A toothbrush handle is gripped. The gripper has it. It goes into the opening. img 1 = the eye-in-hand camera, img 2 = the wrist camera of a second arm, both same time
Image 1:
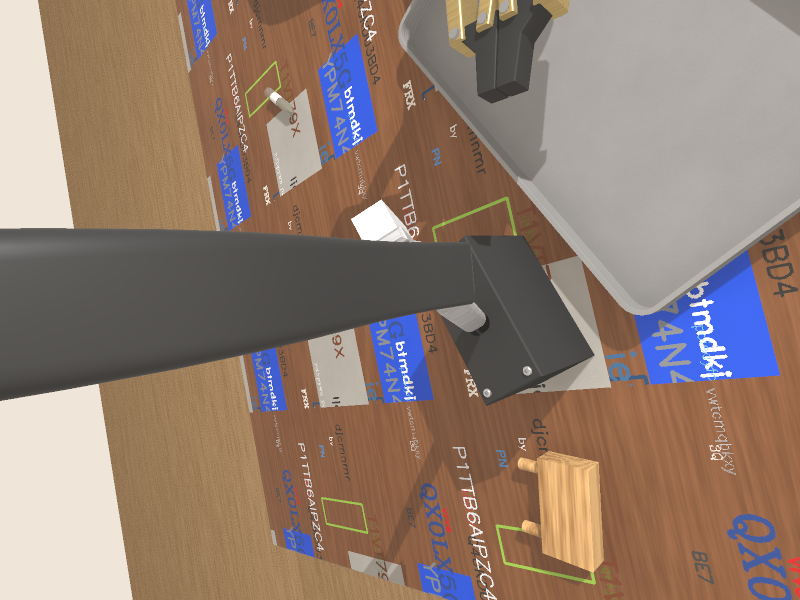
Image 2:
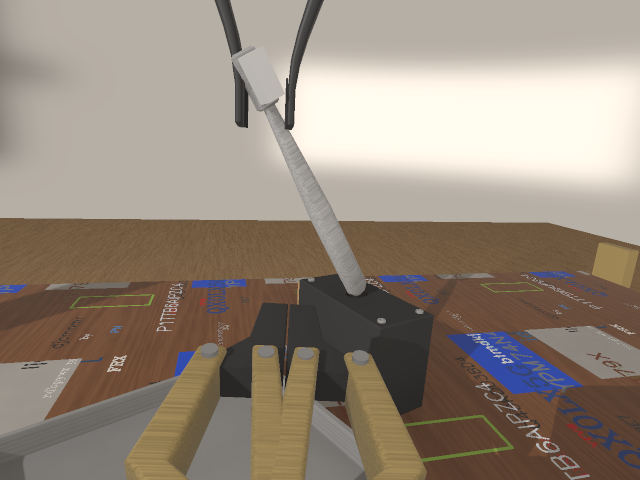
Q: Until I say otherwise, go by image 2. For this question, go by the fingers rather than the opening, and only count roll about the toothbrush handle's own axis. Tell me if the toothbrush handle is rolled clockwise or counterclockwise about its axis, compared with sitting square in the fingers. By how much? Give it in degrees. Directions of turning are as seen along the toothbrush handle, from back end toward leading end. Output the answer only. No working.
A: 34 deg counterclockwise

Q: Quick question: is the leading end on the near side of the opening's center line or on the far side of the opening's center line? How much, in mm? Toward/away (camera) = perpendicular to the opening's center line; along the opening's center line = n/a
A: 1.3 mm to the near side

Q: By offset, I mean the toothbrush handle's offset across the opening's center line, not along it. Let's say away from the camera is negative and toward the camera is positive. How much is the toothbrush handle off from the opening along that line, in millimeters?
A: +1.3 mm

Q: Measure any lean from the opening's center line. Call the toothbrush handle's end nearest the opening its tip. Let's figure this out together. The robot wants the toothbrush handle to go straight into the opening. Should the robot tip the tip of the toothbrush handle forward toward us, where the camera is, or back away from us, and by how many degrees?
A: Forward toward us, 21 degrees.

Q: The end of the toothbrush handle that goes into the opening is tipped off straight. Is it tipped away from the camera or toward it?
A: away

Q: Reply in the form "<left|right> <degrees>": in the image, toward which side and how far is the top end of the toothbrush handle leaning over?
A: left 24

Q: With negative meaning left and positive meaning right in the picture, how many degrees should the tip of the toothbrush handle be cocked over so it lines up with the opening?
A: -24°

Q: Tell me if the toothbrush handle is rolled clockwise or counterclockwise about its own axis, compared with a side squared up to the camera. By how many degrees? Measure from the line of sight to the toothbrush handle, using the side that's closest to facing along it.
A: 27 deg counterclockwise
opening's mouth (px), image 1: (478, 324)
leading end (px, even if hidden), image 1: (474, 321)
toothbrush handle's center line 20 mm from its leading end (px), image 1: (467, 316)
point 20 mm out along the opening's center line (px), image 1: (453, 329)
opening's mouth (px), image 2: (356, 293)
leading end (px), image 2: (359, 291)
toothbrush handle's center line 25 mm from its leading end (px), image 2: (343, 259)
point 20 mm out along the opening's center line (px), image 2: (359, 262)
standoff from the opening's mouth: 2.3 mm
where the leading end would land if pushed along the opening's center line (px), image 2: (358, 294)
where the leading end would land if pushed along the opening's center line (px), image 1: (476, 321)

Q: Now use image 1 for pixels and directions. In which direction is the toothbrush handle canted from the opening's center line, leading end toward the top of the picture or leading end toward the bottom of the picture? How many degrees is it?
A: 9 deg down

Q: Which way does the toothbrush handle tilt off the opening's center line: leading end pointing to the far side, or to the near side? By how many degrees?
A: 30 deg to the far side
